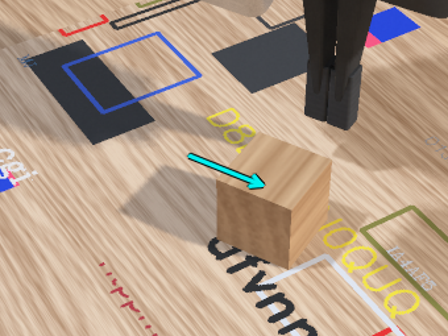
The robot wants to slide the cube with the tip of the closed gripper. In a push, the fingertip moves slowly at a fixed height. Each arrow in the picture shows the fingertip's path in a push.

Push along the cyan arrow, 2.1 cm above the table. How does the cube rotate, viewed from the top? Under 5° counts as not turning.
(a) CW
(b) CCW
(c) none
c
